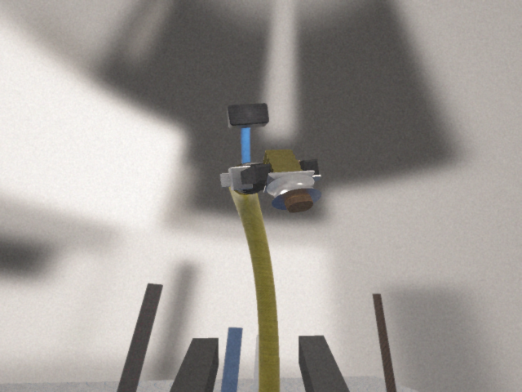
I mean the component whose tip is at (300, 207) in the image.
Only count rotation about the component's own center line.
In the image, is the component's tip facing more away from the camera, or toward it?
toward
